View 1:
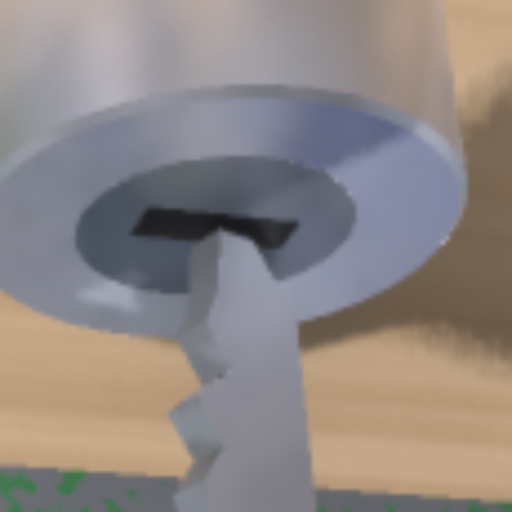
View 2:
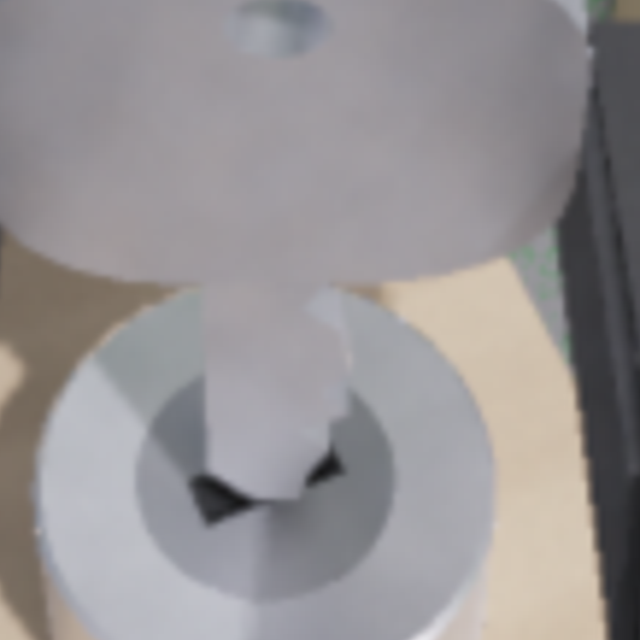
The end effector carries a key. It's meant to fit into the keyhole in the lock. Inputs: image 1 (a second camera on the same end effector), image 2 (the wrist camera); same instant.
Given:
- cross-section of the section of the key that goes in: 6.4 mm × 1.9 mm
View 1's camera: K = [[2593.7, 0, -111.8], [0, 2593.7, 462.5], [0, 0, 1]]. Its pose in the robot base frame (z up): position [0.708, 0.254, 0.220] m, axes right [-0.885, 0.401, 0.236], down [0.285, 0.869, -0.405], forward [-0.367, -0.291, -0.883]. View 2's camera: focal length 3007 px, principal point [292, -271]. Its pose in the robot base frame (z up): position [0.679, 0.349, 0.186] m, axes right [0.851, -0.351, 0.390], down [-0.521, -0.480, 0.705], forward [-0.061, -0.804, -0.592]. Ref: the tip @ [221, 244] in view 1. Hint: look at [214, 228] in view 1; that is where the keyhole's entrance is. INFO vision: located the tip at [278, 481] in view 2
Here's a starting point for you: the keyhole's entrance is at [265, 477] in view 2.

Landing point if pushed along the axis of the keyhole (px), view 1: [218, 215]
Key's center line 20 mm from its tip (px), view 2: [278, 265]
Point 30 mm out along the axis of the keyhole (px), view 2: [262, 136]
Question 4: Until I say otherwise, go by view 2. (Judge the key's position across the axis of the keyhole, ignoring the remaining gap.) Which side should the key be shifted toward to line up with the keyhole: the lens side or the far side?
the far side
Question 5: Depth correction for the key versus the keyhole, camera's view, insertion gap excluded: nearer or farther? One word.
farther
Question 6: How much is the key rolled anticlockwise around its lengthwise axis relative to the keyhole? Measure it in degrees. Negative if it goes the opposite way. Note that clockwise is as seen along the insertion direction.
-23
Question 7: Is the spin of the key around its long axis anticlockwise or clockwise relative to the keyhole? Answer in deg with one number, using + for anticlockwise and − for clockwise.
-23
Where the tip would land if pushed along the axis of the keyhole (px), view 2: [278, 495]
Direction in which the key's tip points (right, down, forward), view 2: [0.00, 0.64, 0.77]
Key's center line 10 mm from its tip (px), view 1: [240, 452]
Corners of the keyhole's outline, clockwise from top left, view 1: [147, 205], [301, 220], [279, 249], [128, 235]
